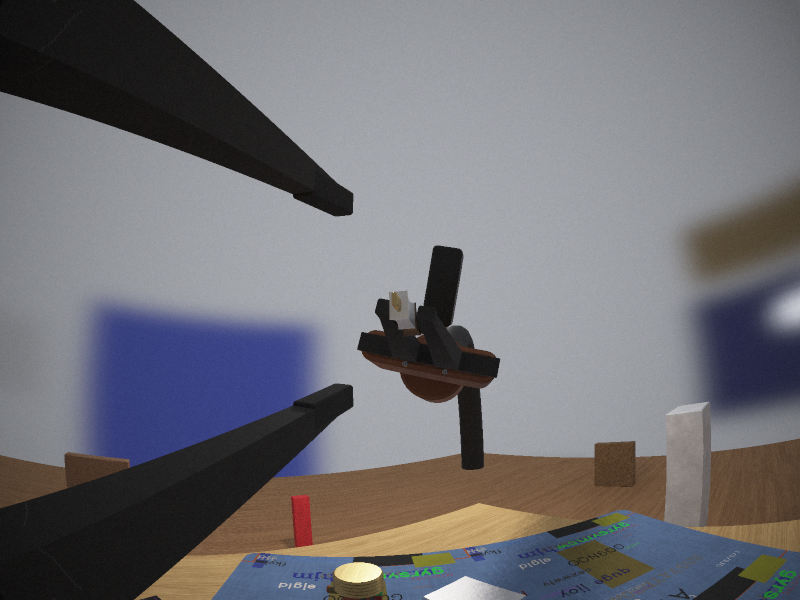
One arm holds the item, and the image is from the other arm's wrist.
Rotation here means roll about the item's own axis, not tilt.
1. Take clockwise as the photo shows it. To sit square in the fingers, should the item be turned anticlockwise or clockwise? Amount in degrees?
Clockwise, 14.7 deg

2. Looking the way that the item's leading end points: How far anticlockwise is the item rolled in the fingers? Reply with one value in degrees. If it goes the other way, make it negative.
-14.7

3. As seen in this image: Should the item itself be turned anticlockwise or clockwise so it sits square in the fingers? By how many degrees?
Clockwise, 14.7 deg

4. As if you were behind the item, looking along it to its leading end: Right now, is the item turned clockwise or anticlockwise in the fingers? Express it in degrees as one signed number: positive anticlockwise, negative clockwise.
-14.7
